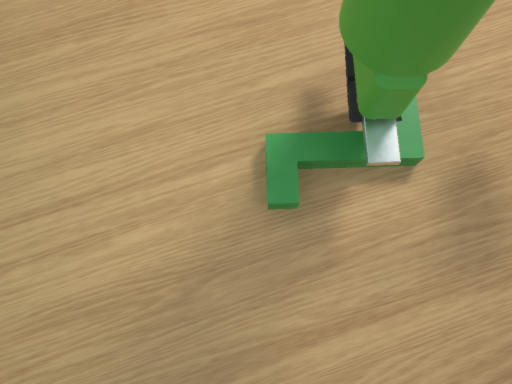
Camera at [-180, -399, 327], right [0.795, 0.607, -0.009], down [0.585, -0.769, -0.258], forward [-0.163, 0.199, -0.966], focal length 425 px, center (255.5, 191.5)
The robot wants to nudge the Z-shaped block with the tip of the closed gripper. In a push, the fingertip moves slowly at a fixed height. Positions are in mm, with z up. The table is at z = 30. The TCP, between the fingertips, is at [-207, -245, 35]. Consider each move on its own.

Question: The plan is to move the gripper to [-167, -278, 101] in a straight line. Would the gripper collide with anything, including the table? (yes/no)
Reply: no

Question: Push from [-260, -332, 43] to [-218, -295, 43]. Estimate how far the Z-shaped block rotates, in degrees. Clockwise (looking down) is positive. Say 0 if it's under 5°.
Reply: 0

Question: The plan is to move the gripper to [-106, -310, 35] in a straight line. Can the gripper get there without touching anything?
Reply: No.

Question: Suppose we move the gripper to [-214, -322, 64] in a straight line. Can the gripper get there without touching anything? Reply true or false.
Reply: false

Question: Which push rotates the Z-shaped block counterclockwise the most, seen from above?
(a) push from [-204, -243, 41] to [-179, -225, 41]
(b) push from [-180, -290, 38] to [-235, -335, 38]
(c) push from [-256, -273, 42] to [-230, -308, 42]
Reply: (c)

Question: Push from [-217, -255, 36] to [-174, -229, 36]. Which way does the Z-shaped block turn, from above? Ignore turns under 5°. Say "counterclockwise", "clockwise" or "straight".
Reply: clockwise

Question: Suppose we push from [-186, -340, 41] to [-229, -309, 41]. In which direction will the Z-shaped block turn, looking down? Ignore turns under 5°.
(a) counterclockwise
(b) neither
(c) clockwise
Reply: c

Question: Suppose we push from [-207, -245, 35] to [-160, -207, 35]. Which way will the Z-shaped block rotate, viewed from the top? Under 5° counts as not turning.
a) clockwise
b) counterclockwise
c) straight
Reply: a

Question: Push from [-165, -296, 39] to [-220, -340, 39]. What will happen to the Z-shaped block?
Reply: It slides, and turns clockwise by about 10° (seen from above).
